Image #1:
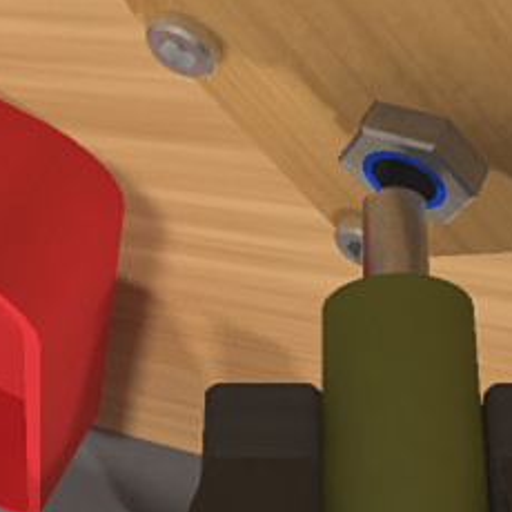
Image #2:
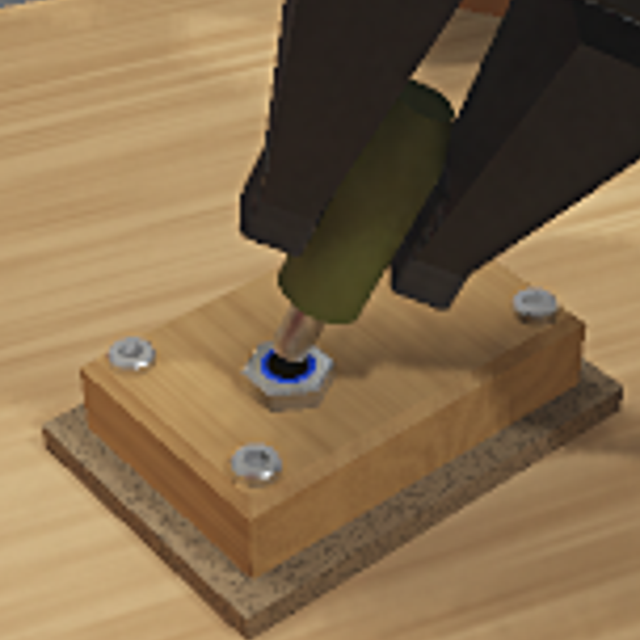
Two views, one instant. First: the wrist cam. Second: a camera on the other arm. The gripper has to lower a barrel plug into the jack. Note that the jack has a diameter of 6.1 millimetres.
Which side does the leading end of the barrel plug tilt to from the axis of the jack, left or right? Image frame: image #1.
left
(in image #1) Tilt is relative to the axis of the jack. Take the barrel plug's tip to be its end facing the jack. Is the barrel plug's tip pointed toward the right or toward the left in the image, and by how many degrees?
Toward the left, 23°
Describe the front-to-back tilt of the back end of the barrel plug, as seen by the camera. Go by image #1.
Leaning toward the camera
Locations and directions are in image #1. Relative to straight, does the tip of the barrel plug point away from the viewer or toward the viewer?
away
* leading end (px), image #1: (393, 197)
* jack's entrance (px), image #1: (404, 180)
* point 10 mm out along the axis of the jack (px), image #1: (357, 273)
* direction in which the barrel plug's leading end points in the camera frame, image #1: [0.00, -0.83, 0.56]
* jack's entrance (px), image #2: (288, 364)
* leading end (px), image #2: (287, 352)
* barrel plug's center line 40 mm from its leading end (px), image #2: (415, 118)
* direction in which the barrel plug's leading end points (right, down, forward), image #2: [-0.42, 0.64, 0.64]
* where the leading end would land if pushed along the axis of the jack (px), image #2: (287, 363)
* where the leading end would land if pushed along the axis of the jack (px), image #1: (402, 178)
